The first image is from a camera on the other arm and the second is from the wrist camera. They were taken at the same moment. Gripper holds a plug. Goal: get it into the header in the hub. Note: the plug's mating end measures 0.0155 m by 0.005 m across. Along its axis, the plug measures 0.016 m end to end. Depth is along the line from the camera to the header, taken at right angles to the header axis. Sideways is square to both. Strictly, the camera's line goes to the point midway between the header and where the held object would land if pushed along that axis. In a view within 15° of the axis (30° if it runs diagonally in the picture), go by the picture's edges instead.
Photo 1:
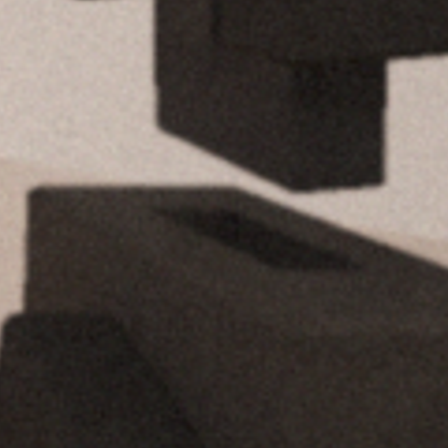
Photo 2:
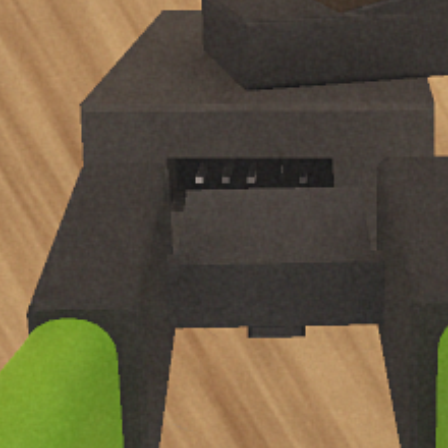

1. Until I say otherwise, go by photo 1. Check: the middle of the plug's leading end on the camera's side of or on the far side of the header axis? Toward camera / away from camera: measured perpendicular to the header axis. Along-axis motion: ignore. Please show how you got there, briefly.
Photo 1: leading end at [259, 157], header at [247, 235]
Photo 2: leading end at [273, 212], header at [249, 184]
Let g be the gap along the axis, d the offset away from photo 1's camera, and s the offset to the right in photo 1
s ≈ 0.4 mm
In photo 1 it looks 4.6 mm out along the axis: 0.98 g + 0.21 d = 4.6
In photo 2 it looks 2.7 mm across the axis (right is positive): -0.97 d + 0.24 s = 2.7
Solving: g = 5.3 mm, d = -2.7 mm
Answer: Camera's side
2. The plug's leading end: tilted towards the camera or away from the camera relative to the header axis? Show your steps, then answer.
If it were straight, the plug would be seen about 81° from end-on
It's seen about 75° from end-on
Its rear end leans 81 - 75 = 6° towards the camera, so its leading end points away from the camera
Answer: Away
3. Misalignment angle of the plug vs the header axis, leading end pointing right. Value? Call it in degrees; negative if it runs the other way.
2
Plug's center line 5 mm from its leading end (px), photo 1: [259, 73]
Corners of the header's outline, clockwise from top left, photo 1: [143, 207], [224, 207], [374, 270], [276, 270]
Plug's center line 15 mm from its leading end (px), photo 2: [275, 289]
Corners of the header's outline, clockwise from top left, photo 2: [166, 157], [333, 157], [333, 211], [168, 211]
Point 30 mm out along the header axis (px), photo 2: [218, 312]
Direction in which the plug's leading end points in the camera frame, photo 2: [0.02, -0.30, 0.95]
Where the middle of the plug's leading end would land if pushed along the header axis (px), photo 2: [276, 194]
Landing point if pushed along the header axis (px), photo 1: [254, 246]
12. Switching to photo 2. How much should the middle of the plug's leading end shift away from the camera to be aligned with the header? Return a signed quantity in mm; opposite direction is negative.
-0.4
